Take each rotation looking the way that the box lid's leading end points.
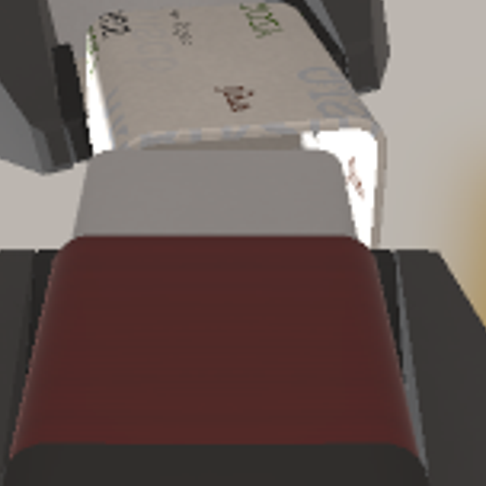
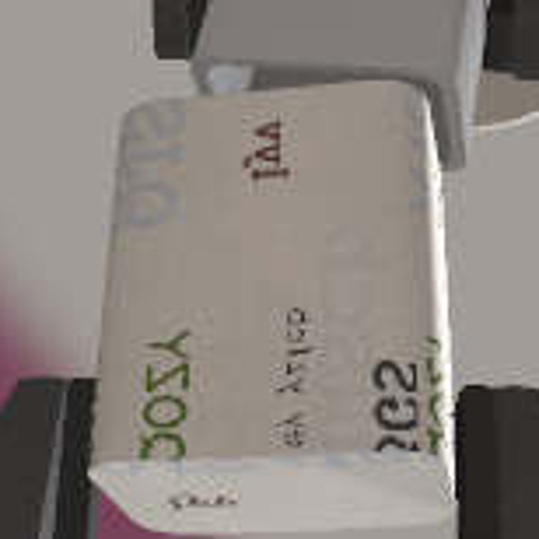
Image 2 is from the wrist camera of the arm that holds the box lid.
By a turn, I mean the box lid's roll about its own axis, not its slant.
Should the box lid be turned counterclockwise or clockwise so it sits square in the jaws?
clockwise

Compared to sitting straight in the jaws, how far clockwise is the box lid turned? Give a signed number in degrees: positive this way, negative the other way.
-11

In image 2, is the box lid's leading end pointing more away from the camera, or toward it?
away

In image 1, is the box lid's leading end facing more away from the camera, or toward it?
toward
